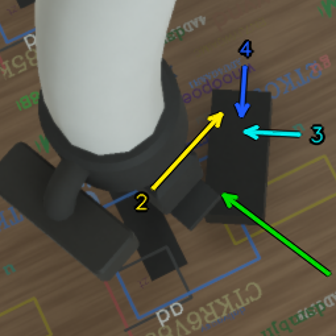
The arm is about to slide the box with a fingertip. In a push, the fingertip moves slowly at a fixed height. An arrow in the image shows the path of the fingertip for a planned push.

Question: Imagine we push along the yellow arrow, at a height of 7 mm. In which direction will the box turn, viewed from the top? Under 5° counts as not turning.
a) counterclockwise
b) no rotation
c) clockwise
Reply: c
